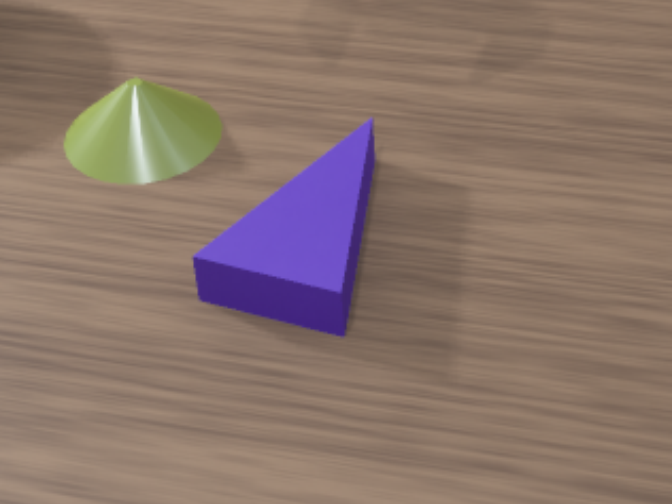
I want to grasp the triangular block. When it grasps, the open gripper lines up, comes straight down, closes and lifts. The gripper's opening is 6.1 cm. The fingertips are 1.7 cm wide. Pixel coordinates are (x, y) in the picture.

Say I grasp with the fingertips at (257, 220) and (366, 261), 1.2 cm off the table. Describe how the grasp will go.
It's held firmly, and lifts cleanly.
